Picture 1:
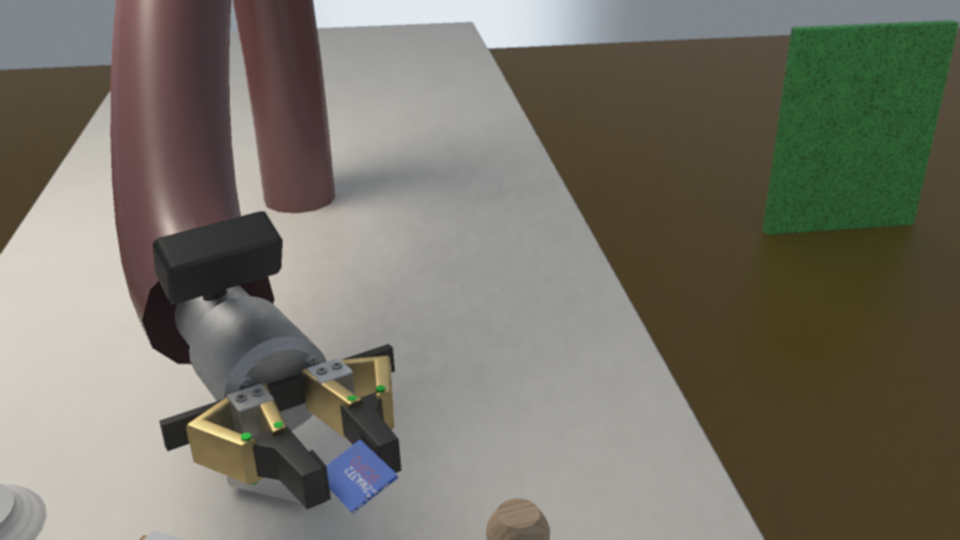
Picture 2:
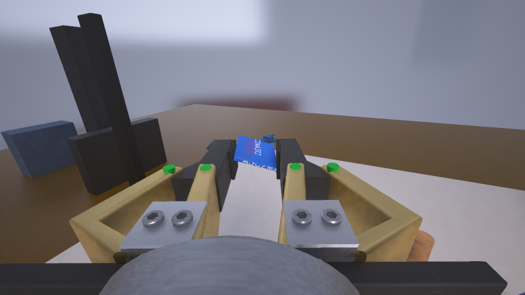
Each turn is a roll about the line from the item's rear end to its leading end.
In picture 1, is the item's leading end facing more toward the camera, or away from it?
Toward

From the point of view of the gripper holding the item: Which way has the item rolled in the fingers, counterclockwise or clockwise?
Clockwise

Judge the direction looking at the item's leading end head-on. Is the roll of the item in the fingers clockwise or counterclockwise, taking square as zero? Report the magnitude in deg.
Counterclockwise, 19 degrees

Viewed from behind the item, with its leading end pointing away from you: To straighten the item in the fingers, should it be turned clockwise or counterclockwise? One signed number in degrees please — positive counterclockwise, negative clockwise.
19

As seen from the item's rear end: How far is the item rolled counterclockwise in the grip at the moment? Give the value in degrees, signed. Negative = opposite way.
-19
